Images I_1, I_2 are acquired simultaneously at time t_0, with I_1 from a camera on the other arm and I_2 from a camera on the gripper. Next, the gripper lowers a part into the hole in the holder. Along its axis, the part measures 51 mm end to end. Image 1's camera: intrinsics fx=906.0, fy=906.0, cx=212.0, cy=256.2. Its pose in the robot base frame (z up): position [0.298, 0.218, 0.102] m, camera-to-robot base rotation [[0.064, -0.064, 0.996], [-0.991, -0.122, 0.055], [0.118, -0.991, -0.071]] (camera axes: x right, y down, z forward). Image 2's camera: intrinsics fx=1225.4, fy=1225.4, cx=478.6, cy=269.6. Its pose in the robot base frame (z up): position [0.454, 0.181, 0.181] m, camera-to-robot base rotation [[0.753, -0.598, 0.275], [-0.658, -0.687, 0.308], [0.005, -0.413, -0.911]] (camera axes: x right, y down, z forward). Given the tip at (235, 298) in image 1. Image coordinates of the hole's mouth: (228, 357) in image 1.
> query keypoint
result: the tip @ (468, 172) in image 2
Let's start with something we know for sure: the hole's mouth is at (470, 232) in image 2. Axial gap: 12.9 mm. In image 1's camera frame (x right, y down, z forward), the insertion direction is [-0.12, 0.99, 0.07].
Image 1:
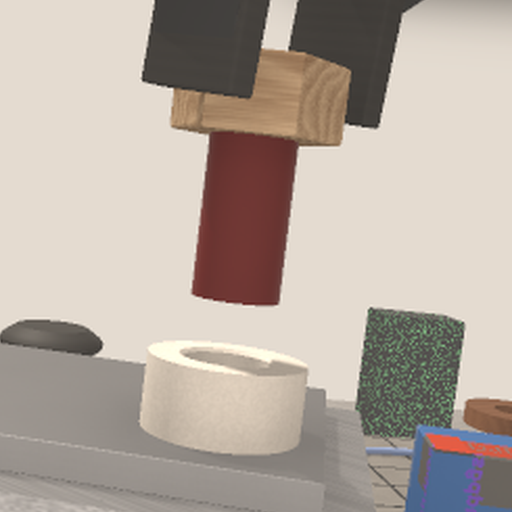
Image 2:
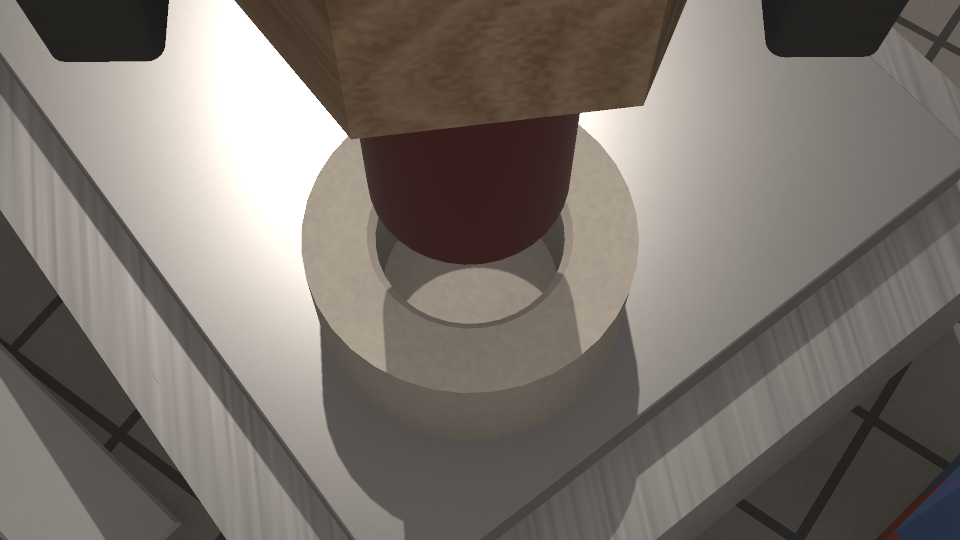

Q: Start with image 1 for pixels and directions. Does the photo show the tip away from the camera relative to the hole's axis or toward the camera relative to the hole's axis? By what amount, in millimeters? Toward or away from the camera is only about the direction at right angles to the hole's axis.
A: 0 mm
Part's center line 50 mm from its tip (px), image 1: (263, 63)
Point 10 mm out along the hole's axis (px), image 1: (233, 311)
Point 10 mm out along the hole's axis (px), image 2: (470, 186)
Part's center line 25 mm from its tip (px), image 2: (466, 10)
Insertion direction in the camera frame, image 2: [0.00, 0.41, 0.91]
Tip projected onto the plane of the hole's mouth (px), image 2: (469, 233)
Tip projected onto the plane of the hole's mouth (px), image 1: (228, 357)
